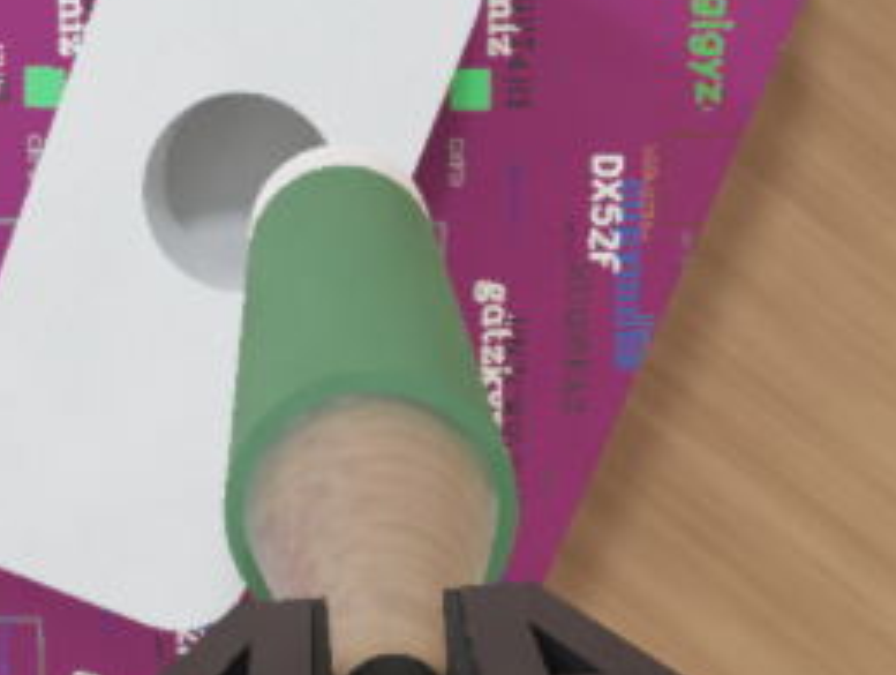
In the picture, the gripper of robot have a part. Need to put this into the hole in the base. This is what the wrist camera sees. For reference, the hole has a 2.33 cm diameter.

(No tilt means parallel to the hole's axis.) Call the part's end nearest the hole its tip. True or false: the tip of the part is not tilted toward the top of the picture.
False

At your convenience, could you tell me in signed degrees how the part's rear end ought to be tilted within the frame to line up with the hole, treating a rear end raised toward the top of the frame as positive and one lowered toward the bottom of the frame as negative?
+4°

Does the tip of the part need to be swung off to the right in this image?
Yes.

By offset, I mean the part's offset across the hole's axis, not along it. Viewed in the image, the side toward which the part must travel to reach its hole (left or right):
Left
